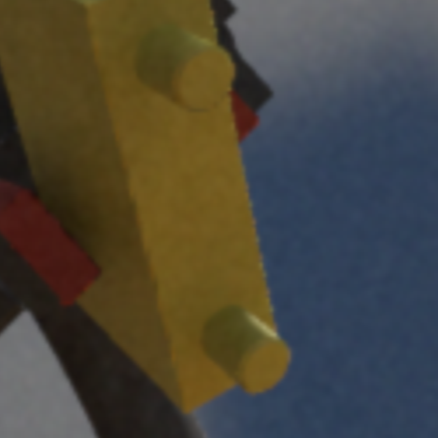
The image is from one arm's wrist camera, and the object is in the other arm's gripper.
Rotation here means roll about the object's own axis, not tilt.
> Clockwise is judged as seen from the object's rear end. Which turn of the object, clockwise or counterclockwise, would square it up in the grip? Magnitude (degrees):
Clockwise, 20°
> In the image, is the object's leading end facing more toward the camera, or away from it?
Toward
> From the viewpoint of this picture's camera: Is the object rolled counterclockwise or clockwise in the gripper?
Clockwise
